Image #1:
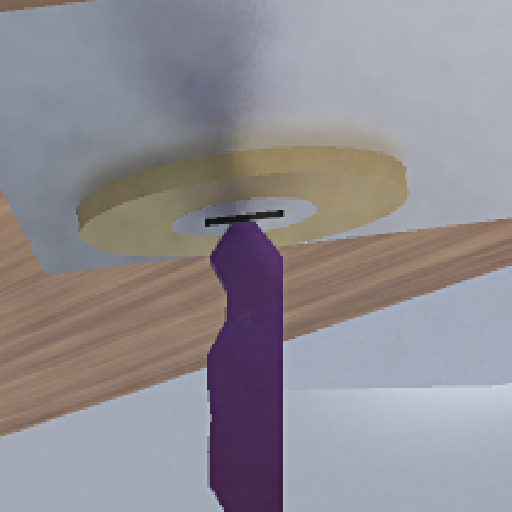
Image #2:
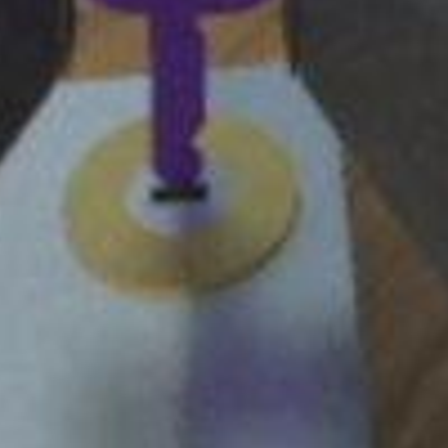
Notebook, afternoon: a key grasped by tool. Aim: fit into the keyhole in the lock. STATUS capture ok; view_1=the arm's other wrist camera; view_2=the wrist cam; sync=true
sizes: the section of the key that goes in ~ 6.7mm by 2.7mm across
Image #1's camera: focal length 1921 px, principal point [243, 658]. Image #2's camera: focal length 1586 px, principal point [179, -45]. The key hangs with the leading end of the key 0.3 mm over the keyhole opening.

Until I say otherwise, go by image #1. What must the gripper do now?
Swing the key's rear end 6.9° right, pivoting on its tip. Move the key 1.7 mm closer to the camera. Then slide it straight in.
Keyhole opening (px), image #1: [244, 217]
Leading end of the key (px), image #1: [243, 225]
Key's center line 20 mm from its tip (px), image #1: [243, 455]
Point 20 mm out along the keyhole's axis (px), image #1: [272, 448]
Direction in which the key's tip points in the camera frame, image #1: [0.00, -1.00, 0.01]
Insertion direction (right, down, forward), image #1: [-0.12, -0.99, 0.00]
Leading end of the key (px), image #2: [179, 181]
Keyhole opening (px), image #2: [178, 193]
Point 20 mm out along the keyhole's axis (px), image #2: [157, 71]
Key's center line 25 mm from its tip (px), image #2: [179, 26]
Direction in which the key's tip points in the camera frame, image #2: [0.00, 0.77, 0.64]
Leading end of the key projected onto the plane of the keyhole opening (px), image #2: [179, 183]
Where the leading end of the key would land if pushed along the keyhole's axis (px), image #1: [243, 222]

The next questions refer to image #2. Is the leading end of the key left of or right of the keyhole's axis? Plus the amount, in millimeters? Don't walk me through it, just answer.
Right, 0.3 mm

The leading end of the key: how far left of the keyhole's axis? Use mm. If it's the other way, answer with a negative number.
-0.3
